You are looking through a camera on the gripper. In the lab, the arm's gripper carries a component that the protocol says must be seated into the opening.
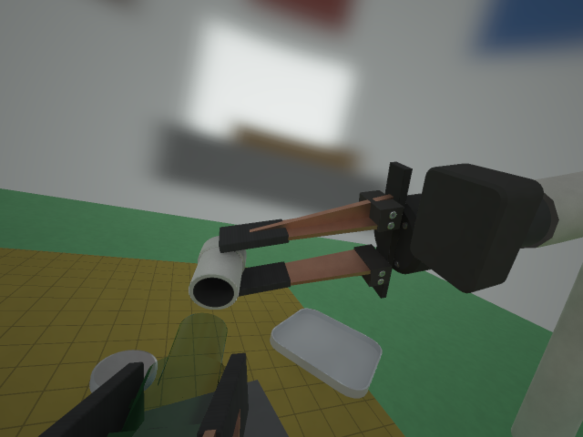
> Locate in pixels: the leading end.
(204, 328)
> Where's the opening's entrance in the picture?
(213, 292)
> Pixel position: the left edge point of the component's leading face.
(181, 324)
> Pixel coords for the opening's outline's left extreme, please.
(193, 288)
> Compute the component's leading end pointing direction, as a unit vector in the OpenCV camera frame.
[-0.07, -0.47, 0.88]
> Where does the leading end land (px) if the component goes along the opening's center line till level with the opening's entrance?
(213, 292)
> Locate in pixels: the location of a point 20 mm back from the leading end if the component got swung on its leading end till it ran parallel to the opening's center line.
(193, 368)
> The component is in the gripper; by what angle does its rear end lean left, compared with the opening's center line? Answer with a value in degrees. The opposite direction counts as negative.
0
